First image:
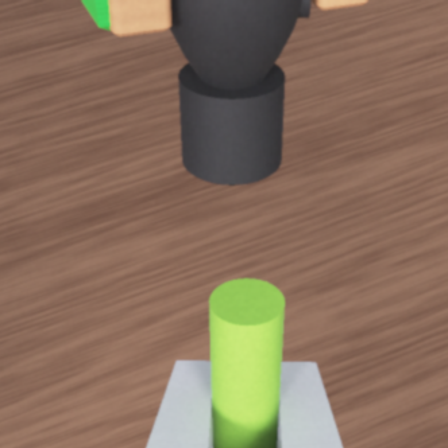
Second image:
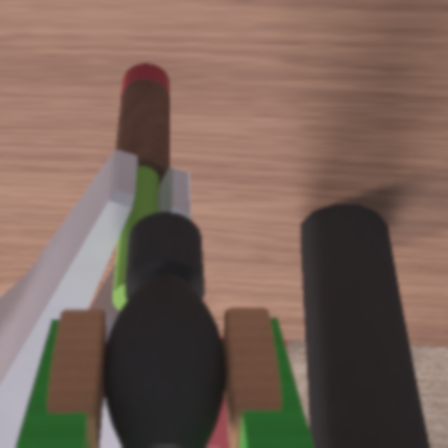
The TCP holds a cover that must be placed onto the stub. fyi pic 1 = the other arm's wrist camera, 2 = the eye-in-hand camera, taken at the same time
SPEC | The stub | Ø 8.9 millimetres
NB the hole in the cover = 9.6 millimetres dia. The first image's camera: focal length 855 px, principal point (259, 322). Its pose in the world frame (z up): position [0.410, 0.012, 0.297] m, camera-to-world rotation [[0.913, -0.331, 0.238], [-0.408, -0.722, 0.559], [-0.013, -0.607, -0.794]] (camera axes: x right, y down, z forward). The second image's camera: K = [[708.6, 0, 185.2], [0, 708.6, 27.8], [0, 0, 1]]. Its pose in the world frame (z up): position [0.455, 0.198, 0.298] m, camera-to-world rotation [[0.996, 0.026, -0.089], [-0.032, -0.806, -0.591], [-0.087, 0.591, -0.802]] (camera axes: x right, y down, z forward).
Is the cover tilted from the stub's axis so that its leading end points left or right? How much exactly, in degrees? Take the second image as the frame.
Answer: 0°
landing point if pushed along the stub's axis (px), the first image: (231, 201)
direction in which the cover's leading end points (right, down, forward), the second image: [-0.02, -0.44, 0.90]
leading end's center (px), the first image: (231, 160)
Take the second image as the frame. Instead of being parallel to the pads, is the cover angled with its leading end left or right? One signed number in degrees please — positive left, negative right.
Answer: 0
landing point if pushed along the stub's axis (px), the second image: (165, 215)
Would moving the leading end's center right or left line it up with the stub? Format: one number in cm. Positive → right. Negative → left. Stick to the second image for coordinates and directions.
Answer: -0.54
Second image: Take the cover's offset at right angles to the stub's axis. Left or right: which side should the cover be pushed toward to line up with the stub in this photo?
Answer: left
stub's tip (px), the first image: (247, 301)
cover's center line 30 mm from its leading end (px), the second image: (164, 389)
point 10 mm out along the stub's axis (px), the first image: (248, 231)
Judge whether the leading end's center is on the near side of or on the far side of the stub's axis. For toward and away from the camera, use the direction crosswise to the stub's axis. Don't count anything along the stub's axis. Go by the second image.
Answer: near side
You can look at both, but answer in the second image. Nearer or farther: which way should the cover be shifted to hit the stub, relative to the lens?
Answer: Farther
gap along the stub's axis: 0.64 cm
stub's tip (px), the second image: (135, 298)
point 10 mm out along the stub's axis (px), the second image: (132, 340)
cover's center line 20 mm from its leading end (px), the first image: (231, 11)
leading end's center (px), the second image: (165, 239)
